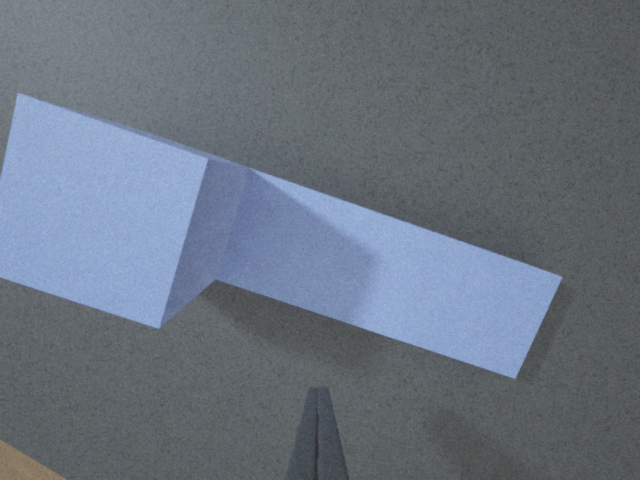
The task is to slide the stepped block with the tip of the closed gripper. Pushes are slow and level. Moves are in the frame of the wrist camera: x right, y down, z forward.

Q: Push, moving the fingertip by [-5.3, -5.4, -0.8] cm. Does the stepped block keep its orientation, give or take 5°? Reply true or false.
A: false

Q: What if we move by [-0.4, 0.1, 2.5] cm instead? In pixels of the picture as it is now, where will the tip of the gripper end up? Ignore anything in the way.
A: [308, 373]

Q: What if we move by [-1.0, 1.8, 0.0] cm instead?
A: [282, 465]

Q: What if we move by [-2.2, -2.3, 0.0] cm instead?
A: [240, 319]

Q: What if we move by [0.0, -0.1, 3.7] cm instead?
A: [319, 354]

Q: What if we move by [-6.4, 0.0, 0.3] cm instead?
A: [96, 397]

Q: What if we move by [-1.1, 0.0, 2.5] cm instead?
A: [288, 368]
